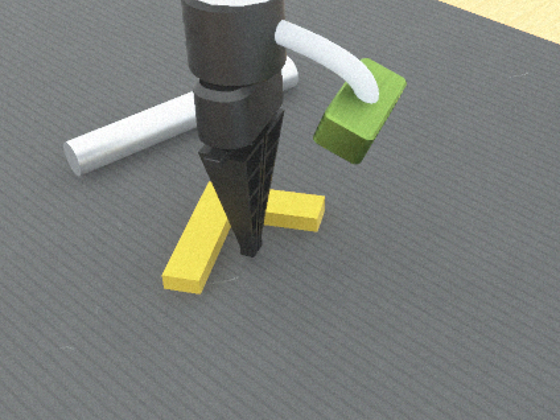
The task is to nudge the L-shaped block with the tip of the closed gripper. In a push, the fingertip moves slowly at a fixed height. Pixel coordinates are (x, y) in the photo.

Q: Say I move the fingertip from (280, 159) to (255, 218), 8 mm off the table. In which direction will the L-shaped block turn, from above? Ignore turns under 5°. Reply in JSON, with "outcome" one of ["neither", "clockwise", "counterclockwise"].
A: {"outcome": "clockwise"}

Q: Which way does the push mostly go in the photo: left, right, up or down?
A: down
